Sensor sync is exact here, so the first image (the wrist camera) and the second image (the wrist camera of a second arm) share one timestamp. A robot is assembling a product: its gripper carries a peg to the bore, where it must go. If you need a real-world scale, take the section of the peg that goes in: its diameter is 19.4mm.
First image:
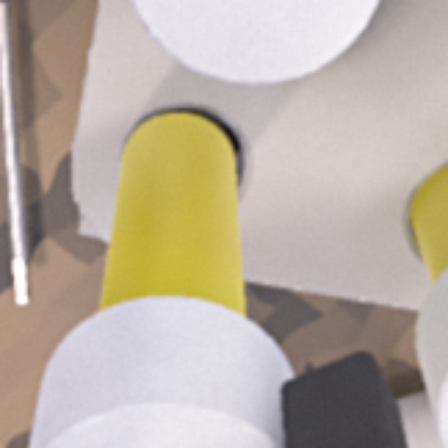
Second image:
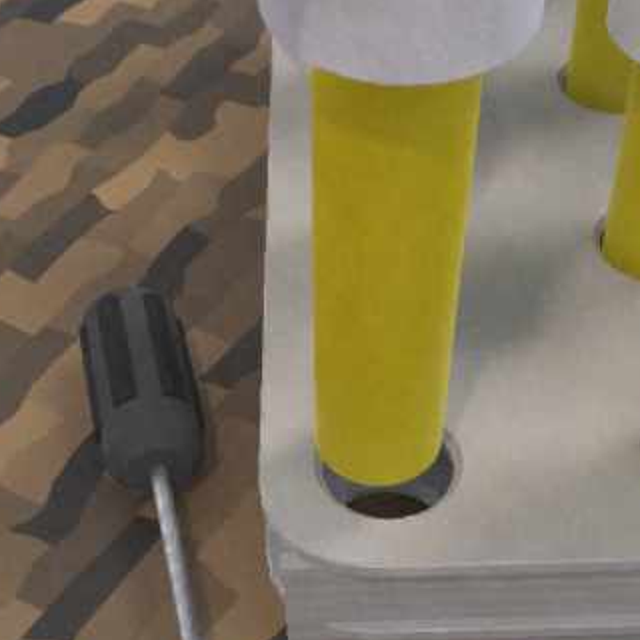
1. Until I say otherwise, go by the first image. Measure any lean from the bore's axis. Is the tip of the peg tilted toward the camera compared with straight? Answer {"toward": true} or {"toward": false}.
{"toward": true}
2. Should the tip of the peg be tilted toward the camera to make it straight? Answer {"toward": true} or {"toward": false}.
{"toward": false}
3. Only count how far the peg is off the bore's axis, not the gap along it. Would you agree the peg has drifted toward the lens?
Yes
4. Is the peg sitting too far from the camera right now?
No
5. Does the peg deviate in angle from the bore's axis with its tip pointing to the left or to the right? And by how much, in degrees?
1° left
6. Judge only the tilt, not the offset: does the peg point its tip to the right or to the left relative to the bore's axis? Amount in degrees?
1° left
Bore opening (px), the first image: [186, 165]
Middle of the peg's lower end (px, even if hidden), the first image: [178, 164]
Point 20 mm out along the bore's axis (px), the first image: [182, 210]
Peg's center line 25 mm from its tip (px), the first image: [175, 228]
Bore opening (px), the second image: [388, 461]
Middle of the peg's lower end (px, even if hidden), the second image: [377, 439]
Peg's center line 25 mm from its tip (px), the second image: [383, 322]
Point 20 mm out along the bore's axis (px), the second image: [389, 369]
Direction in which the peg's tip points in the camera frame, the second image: [-0.03, 0.61, 0.79]
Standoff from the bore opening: 3.7 mm
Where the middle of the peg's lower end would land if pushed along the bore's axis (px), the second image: [377, 454]
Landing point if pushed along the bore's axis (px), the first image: [179, 156]
